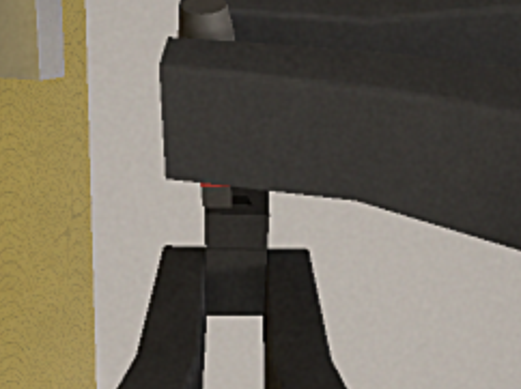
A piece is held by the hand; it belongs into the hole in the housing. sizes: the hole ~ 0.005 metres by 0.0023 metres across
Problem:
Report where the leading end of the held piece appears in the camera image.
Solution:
[217, 203]

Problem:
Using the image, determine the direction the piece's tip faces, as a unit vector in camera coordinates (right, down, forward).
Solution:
[0.01, 0.67, 0.74]

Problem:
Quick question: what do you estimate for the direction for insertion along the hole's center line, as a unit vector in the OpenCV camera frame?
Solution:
[-0.03, 0.70, 0.72]

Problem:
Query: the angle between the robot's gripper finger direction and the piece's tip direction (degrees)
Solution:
93.4

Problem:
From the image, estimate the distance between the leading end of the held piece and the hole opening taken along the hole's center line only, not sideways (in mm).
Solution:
4.5

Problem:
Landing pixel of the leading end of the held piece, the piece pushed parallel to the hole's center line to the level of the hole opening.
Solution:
[217, 226]

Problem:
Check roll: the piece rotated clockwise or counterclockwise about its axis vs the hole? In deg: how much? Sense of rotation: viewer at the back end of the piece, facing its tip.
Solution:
Unclear from this view: probably between 12.0° clockwise and 19.0° counterclockwise. I'd look again from closer, or from another side.

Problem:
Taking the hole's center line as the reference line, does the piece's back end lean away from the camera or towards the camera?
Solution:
towards

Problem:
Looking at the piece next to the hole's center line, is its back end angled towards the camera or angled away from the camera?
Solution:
towards

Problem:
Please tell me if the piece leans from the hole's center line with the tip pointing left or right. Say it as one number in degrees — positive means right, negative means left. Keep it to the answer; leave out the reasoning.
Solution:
2.7

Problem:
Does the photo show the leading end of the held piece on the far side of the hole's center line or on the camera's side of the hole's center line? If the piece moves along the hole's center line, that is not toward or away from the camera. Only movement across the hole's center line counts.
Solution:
camera's side

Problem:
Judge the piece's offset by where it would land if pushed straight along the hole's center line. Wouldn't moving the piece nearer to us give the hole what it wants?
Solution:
No

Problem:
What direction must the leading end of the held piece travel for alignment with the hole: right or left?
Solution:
right

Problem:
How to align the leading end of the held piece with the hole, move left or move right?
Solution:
right
